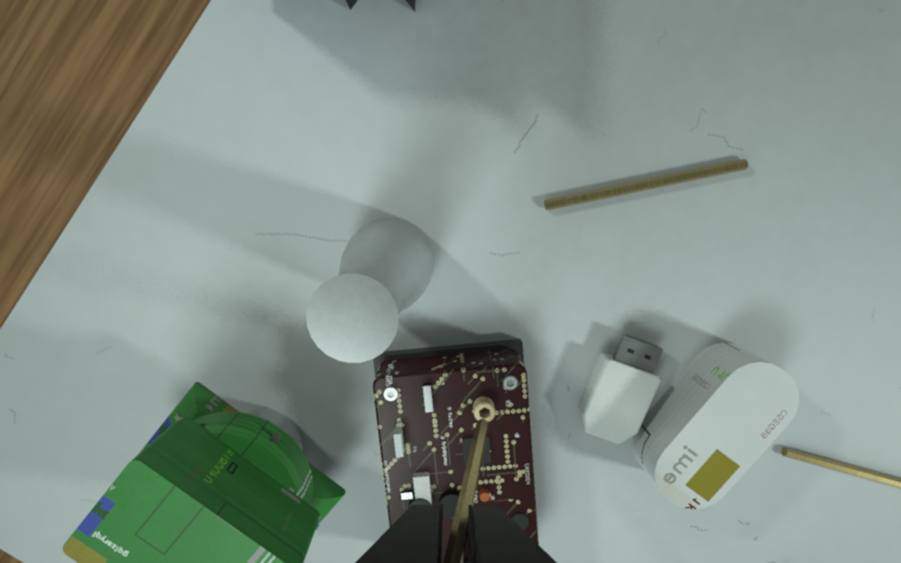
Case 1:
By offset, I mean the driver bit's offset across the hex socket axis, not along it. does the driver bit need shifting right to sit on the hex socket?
yes

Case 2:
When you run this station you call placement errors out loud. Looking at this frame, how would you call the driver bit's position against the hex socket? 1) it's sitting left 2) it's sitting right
1

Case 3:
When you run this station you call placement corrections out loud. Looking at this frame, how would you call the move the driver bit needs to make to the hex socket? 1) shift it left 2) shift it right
2

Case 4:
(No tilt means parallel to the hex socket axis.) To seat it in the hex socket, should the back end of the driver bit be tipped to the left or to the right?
right

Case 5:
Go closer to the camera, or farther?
Farther.
